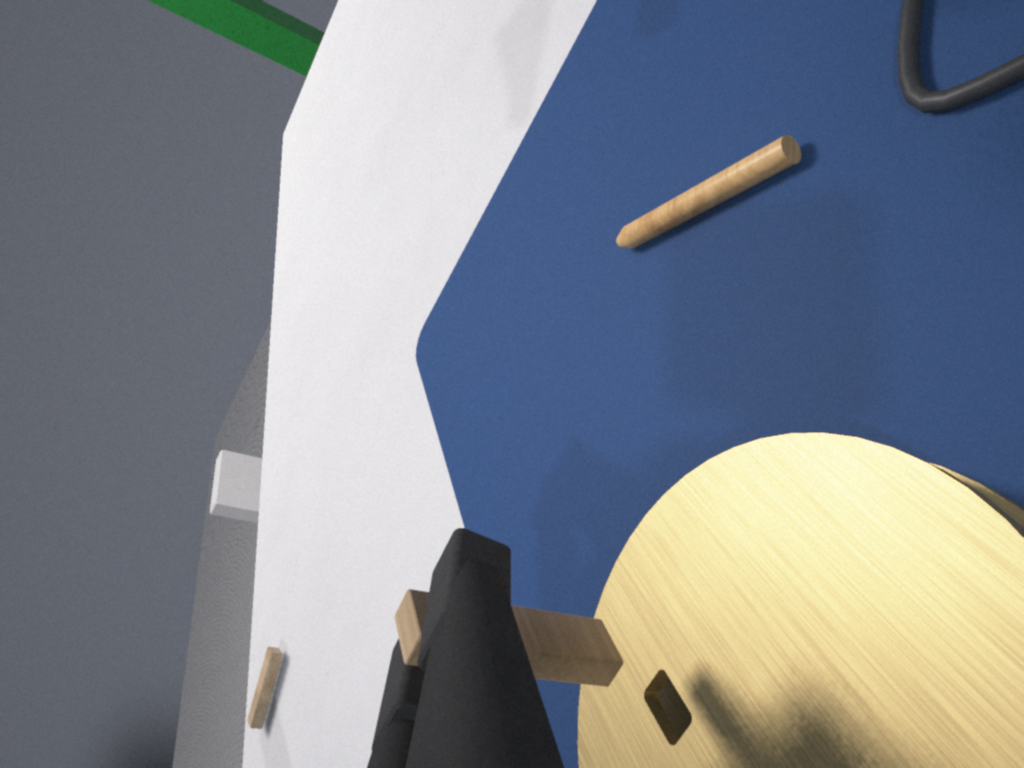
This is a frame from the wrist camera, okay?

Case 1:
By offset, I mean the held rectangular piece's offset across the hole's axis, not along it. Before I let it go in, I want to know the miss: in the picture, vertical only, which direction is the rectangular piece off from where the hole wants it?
Up
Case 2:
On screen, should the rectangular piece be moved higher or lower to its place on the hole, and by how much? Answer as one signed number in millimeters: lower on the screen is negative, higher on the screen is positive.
-7.4 mm
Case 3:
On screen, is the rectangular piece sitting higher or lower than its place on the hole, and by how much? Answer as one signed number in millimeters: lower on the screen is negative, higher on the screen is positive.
+7.4 mm
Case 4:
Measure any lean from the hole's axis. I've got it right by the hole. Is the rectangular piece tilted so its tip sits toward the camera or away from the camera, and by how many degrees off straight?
Tip toward the camera, 2°
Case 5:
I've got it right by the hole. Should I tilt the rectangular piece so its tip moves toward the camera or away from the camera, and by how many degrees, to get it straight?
Tip away from the camera, 2°
